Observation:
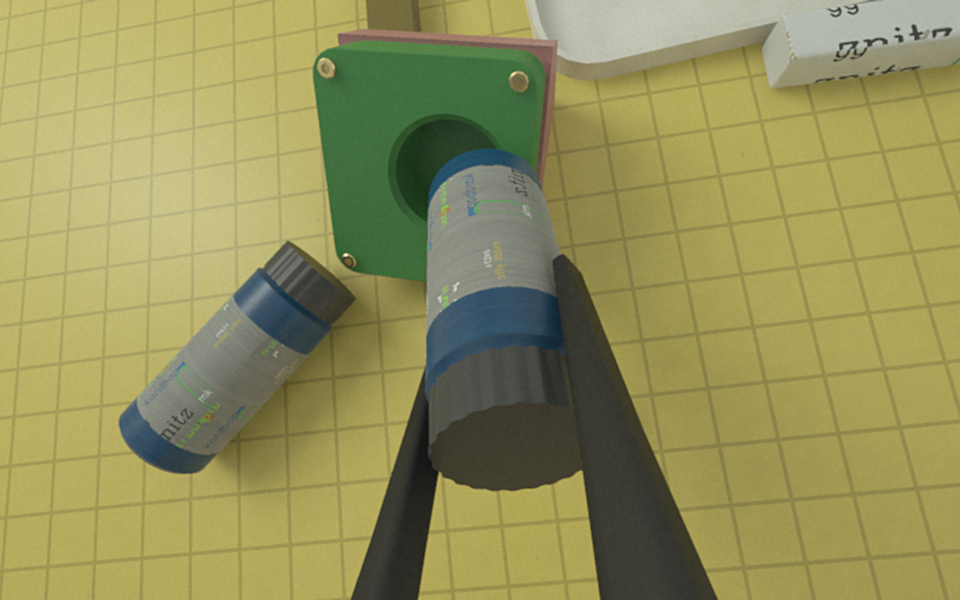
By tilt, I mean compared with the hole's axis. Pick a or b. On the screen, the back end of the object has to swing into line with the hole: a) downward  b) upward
b
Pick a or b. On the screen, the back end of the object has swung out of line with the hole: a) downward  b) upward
a
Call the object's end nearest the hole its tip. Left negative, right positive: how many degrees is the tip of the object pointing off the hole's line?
-14°
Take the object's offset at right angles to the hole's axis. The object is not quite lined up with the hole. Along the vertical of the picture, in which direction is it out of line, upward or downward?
Downward
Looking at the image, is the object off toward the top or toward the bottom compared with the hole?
It's off toward the bottom of the image.
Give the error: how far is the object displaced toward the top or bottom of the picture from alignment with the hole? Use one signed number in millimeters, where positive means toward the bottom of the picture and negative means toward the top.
+2.5 mm
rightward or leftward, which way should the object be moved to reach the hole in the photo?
leftward
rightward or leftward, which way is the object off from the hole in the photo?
rightward
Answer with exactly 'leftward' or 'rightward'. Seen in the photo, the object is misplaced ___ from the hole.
rightward
